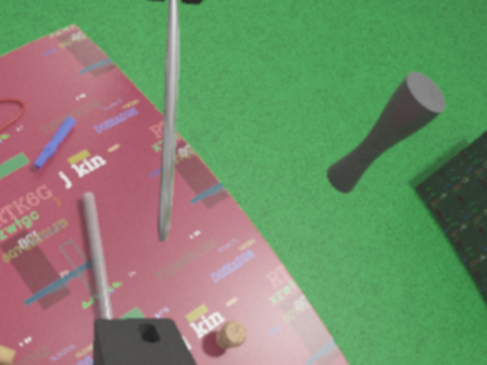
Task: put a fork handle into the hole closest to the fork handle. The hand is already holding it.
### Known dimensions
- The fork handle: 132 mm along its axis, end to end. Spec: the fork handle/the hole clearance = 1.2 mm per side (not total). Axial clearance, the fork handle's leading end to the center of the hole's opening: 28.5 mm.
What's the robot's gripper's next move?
Tilt the fork handle's rear end 6.4° closer to the camera, pivoting on its leading end. Twist it 18.0° counterclockwise, as seen from its rear end. Shift the fork handle 2 mm left and 2 mm closer to the camera. Then push it straight in.
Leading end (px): x=162, y=239
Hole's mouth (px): x=148, y=332
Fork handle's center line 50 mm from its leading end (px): x=172, y=64
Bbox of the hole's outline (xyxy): [137, 323, 160, 342]
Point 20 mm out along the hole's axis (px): x=153, y=270
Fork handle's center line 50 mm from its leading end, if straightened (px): x=170, y=61
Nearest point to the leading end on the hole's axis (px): x=155, y=241
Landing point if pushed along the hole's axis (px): x=155, y=330
